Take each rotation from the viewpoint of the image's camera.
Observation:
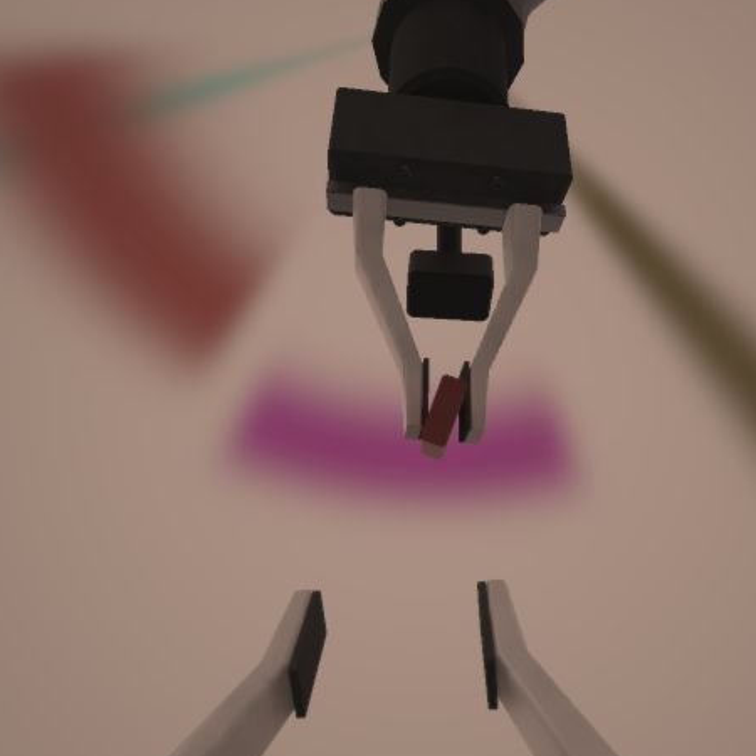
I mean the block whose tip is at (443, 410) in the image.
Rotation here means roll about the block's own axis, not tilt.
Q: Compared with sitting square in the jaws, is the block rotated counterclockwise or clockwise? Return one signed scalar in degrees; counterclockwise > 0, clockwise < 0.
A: -17
